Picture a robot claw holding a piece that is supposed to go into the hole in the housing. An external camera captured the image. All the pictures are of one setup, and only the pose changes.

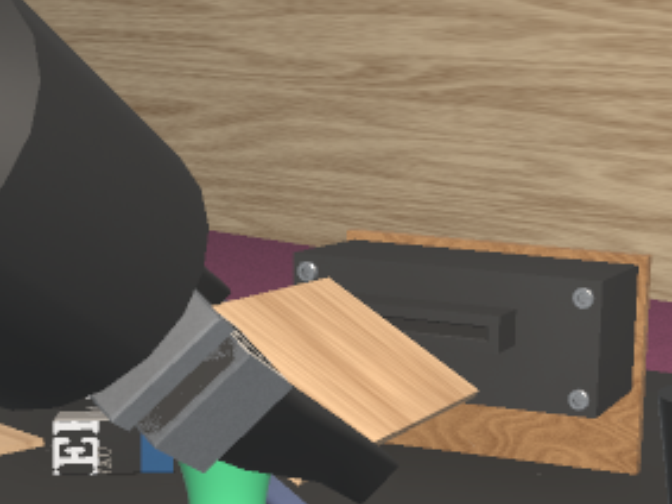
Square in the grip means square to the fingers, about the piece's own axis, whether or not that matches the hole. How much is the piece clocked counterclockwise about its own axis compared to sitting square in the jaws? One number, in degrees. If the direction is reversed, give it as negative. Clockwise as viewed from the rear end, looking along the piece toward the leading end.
1
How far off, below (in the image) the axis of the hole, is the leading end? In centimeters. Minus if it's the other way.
0.4
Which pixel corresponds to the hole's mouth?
[394, 324]
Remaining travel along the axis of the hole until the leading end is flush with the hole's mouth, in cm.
0.2 cm

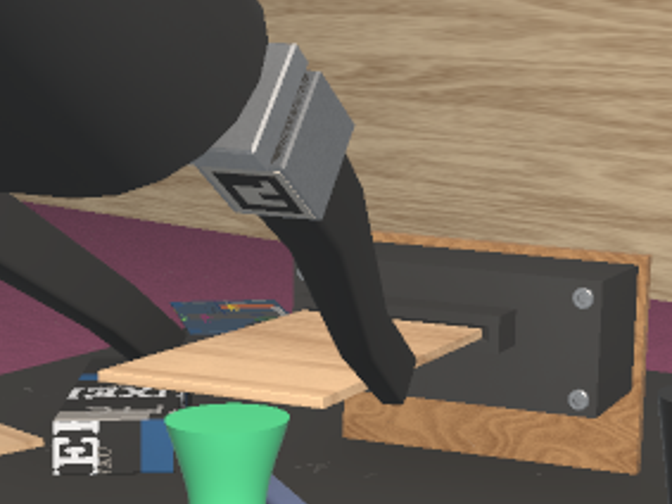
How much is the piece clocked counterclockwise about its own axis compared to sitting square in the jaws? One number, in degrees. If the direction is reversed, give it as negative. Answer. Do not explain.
0
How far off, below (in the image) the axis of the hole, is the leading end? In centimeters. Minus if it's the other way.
0.0
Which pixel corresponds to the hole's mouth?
[394, 324]
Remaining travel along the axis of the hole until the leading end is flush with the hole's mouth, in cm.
0.1 cm

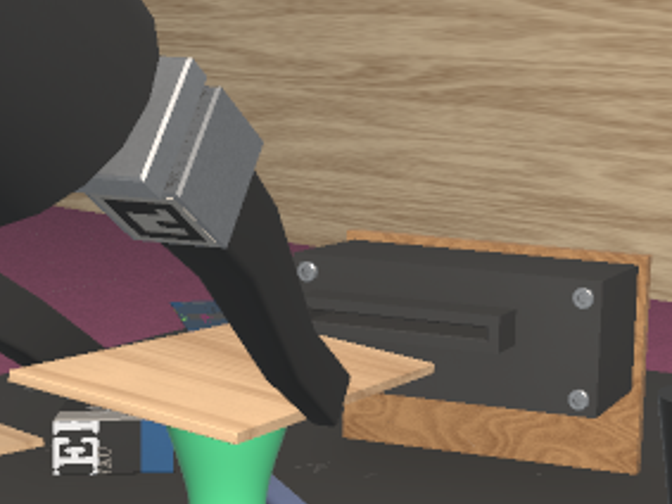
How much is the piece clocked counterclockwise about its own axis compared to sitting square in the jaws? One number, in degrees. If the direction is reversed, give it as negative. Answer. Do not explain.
-7
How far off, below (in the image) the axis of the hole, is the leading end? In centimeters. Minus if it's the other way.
0.0
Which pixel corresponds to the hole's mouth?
[394, 324]
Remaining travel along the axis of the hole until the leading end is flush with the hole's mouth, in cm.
2.2 cm

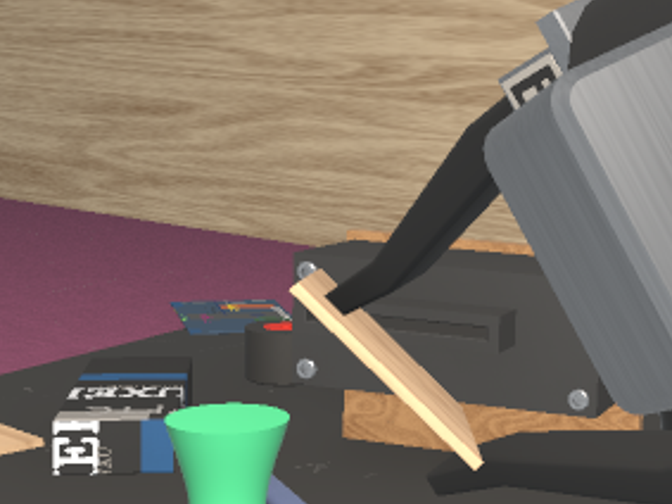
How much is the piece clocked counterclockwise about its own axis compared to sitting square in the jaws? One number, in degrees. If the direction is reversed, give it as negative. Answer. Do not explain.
15
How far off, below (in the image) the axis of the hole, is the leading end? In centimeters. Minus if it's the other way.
0.4
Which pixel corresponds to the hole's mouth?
[394, 324]
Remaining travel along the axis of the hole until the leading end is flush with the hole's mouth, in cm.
0.7 cm

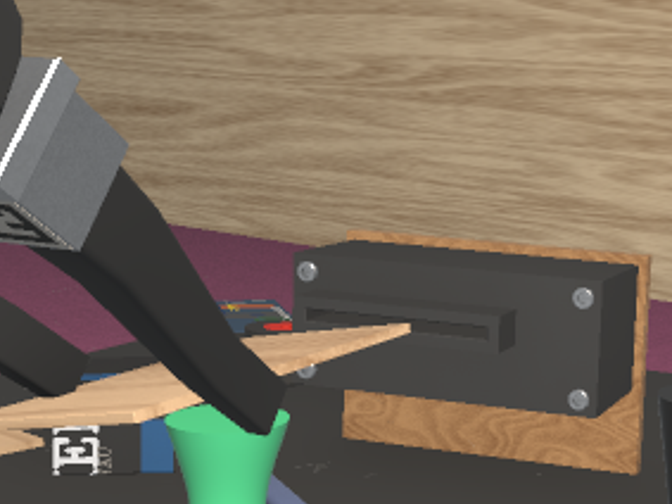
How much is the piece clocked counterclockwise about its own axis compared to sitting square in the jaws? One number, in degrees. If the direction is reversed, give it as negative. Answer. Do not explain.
12
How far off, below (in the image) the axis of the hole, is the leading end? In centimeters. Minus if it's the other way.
-0.4
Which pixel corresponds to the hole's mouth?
[394, 324]
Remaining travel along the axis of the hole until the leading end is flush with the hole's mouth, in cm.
2.8 cm

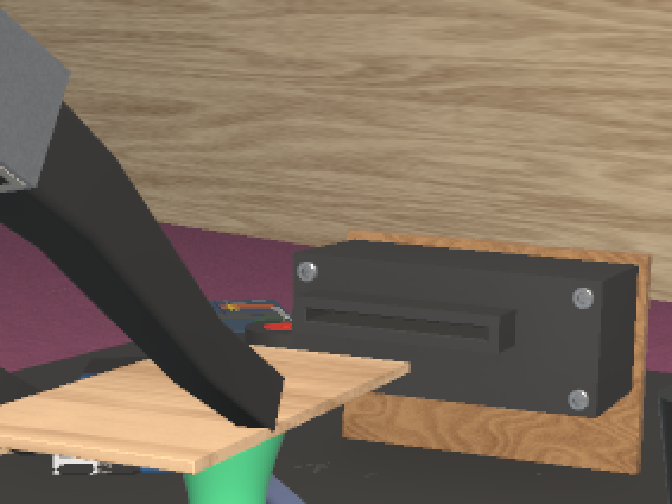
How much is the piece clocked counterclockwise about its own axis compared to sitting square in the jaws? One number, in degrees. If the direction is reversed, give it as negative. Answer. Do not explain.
-11
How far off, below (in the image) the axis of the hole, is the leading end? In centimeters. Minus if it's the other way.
0.0
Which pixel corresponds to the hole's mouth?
[394, 324]
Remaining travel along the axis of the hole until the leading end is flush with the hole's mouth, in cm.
5.2 cm

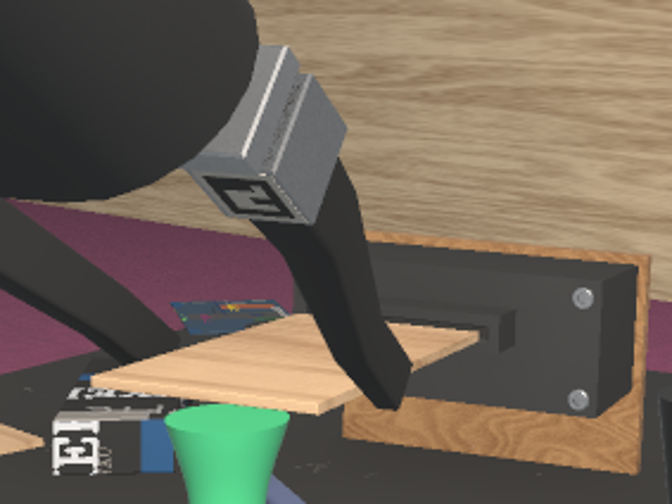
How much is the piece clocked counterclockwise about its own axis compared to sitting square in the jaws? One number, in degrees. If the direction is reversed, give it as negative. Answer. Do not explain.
0
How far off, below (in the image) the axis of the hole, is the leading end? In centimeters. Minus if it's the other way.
0.0
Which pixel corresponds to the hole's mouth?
[394, 324]
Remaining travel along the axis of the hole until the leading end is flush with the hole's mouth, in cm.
0.5 cm

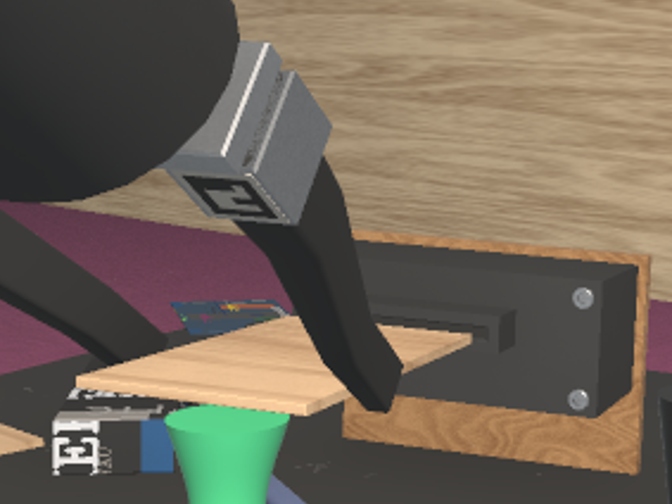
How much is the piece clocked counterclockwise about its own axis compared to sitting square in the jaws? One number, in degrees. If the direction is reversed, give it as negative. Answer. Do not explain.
0
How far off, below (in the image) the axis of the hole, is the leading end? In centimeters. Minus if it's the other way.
0.0
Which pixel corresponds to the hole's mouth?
[394, 324]
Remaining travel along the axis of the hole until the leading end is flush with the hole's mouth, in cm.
1.0 cm
